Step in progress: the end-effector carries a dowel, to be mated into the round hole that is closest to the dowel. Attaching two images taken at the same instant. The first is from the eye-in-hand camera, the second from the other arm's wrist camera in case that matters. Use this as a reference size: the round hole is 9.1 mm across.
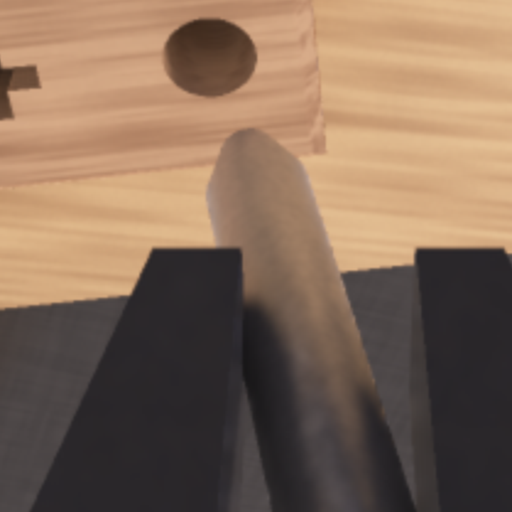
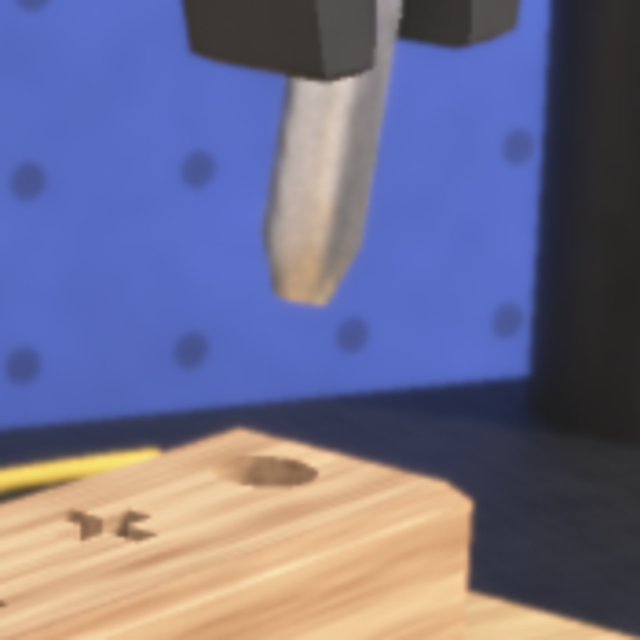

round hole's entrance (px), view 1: [209, 58]
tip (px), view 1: [247, 150]
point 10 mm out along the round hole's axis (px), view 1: [207, 120]
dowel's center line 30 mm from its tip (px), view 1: [321, 429]
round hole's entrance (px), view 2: [264, 471]
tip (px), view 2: [300, 299]
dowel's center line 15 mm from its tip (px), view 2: [329, 123]
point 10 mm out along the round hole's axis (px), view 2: [270, 357]
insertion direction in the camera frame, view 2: [-0.02, 0.96, 0.27]
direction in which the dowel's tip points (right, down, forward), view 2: [-0.15, 0.98, 0.16]
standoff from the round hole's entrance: 15 mm
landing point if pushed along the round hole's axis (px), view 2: [292, 463]
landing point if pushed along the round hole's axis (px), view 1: [246, 56]

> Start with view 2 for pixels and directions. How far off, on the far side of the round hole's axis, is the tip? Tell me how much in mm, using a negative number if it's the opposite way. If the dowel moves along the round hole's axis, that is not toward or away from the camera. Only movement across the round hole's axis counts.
+3

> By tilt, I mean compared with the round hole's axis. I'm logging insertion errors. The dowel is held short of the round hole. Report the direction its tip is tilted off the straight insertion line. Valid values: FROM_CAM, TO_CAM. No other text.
TO_CAM

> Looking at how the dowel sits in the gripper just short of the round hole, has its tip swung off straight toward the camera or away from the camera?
Its tip has swung 7° toward the camera.

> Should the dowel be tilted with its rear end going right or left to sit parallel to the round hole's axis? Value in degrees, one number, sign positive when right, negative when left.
-7

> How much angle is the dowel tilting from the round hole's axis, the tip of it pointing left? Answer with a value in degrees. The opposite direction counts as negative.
+7

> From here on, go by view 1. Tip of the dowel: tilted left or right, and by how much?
Left by 9°

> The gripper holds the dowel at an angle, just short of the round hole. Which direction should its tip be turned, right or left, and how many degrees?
Right, 9 degrees
